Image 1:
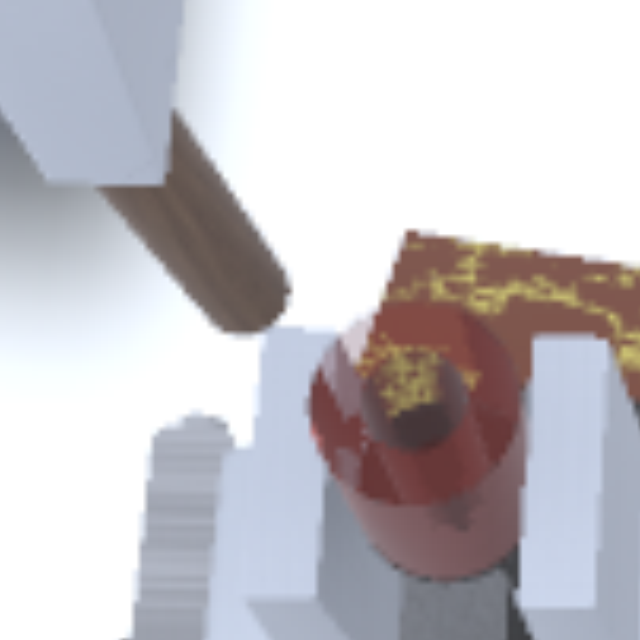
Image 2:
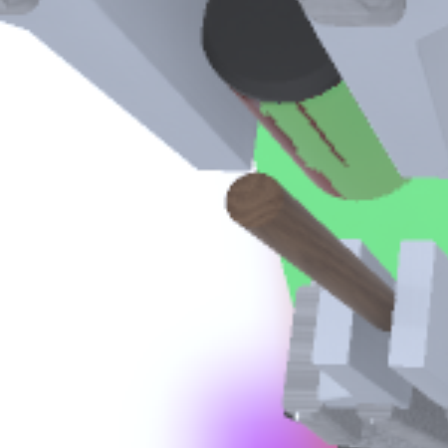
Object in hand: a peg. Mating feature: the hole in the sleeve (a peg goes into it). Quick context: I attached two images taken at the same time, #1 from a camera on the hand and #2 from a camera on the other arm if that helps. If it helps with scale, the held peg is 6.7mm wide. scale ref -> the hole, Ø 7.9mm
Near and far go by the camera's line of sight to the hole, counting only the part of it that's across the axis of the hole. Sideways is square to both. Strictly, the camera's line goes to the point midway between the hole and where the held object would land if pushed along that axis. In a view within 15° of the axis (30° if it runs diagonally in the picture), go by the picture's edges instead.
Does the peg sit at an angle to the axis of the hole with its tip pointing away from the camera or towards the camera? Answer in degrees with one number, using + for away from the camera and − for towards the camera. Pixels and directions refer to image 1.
+2

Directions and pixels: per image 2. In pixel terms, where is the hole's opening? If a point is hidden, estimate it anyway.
[364, 138]

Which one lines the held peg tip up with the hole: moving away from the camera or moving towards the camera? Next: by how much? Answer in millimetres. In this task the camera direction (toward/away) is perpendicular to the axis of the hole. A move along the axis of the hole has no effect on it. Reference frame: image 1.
towards, 12.4 mm

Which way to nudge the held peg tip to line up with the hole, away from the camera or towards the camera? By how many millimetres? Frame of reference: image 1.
towards, 12.4 mm

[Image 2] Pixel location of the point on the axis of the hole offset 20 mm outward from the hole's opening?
[406, 198]

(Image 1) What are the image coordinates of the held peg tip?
[244, 291]

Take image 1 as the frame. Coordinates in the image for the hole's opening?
[414, 400]

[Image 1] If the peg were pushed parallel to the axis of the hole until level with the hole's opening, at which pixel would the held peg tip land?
[249, 300]

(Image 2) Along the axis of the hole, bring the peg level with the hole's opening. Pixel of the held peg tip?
[247, 193]

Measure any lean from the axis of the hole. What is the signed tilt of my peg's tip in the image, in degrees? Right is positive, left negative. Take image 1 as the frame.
3°

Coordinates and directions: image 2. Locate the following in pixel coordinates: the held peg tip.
[254, 199]

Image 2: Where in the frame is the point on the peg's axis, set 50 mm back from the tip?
[363, 291]

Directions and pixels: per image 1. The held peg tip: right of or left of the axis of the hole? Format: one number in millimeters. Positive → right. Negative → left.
-7.9

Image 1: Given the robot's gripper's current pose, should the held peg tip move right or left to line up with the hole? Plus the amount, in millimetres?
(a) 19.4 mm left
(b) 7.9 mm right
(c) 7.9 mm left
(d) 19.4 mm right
b

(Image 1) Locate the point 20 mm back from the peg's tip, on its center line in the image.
[180, 207]

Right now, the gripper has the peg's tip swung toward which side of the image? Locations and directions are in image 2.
Right

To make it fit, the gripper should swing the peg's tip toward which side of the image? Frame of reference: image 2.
Left
